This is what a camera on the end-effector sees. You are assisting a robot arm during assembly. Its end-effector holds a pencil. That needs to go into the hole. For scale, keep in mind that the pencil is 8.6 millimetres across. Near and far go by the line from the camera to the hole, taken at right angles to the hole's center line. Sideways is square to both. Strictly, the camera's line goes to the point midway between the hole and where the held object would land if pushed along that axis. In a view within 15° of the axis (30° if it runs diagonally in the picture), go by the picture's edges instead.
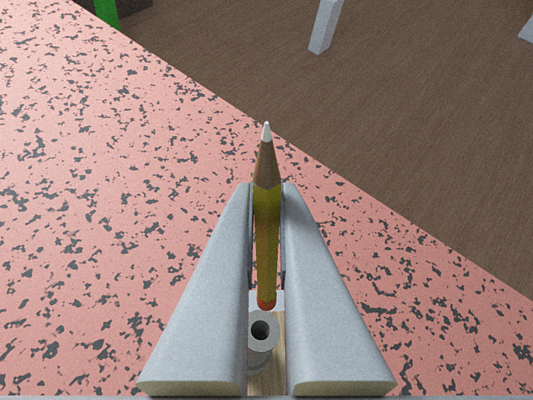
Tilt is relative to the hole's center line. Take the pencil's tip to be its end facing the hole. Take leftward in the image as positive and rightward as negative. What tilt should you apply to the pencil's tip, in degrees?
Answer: 9°
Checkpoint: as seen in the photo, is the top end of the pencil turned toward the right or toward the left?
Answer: left
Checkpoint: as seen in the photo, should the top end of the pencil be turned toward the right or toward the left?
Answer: right
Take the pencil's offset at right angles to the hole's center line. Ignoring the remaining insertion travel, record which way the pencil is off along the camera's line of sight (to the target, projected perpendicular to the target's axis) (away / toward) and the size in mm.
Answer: Away, 5.1 mm
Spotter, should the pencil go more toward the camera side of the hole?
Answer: Yes
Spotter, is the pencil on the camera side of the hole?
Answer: No
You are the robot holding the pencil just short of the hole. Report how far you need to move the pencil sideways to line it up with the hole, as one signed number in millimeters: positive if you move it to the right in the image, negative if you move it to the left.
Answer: +3.0 mm
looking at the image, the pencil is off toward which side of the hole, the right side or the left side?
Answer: the left side
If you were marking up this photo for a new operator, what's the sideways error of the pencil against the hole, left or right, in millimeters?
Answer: Left, 3.0 mm
